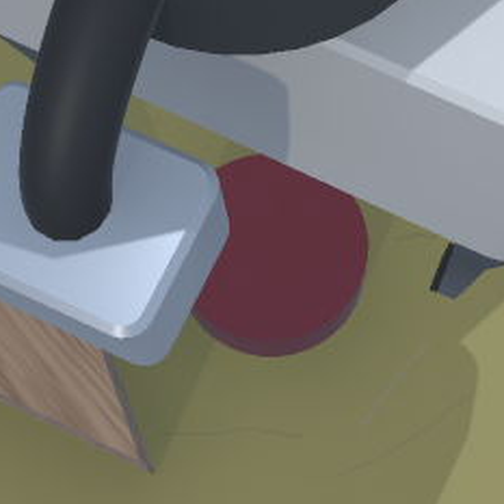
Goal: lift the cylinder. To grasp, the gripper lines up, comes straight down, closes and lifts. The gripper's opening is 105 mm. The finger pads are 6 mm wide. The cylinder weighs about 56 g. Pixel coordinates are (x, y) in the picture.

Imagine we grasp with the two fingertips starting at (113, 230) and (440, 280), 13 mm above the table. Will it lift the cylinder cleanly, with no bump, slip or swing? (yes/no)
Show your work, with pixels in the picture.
Way in: clear.
The fingers overlap it by 8 mm from their tips.
Width at the pads: 60 mm
Once gripped, the pads press on it head-on.
Weight: about 56 g
Center of mass: (270, 256), 2 mm horizontally from the middle of where it's gripped
The pads can hold that.
Answer: yes
